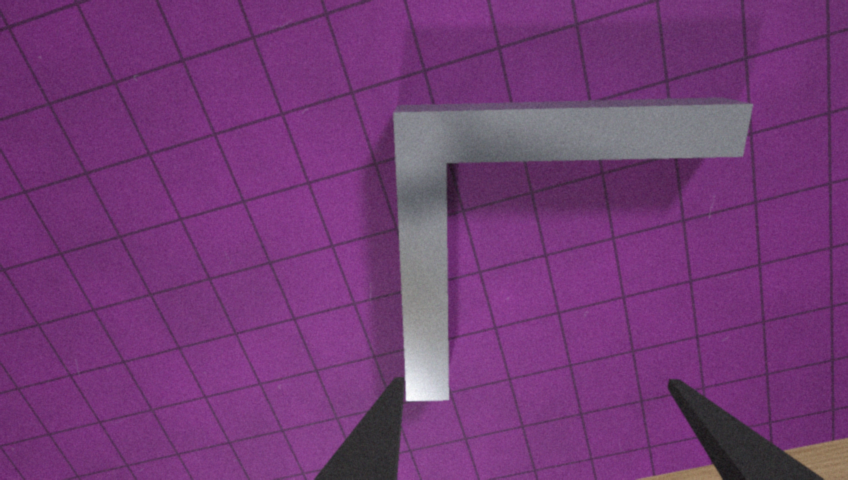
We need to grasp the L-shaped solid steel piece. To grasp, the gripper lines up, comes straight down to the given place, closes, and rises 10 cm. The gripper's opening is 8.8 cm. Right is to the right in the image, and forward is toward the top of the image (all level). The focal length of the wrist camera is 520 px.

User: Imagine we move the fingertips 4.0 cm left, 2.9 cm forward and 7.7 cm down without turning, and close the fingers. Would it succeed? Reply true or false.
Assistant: false
